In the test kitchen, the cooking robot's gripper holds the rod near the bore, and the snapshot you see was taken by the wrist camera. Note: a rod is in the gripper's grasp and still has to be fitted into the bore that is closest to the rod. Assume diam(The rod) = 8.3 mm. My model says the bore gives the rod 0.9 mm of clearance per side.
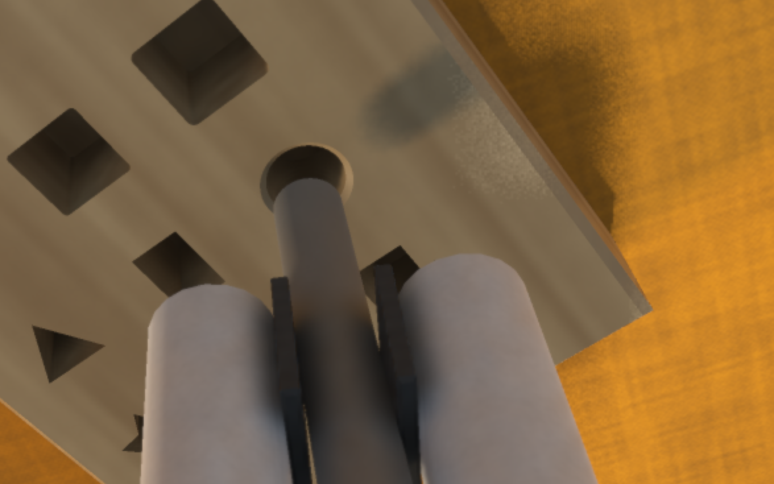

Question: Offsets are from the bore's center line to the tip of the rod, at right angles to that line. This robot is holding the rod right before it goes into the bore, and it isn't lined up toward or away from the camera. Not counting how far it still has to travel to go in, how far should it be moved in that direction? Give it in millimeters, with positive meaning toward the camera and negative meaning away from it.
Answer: -0.7 mm
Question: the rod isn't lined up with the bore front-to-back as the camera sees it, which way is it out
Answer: forward, toward the camera
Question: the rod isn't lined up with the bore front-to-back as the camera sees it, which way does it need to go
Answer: back, away from the camera
